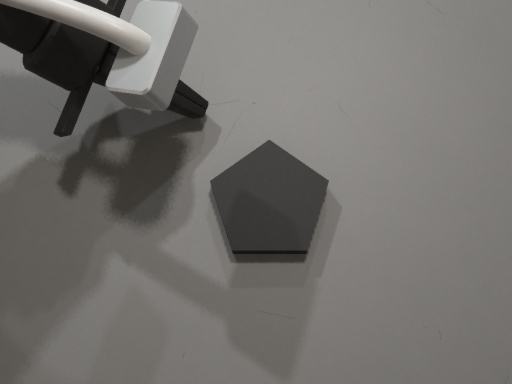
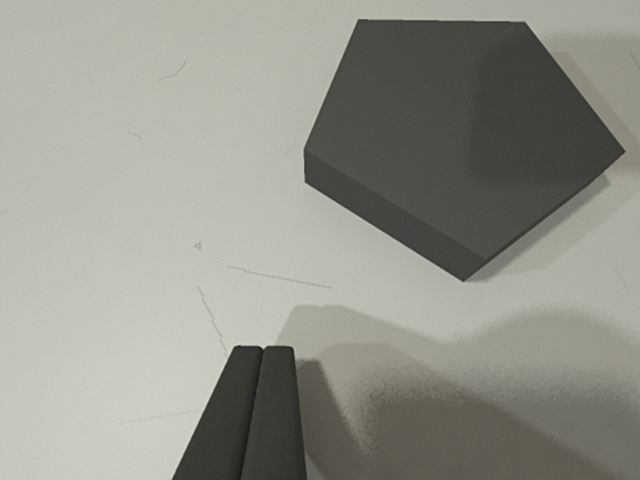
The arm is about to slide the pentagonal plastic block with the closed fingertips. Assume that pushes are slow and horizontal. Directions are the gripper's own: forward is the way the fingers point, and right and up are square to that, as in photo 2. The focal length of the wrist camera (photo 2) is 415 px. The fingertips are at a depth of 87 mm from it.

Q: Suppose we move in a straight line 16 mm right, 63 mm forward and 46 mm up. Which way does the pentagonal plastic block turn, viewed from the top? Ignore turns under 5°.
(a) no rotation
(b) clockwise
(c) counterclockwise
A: b

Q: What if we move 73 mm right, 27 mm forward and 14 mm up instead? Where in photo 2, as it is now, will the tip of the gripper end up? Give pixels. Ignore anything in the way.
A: (565, 250)

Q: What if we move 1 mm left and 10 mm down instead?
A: (263, 400)
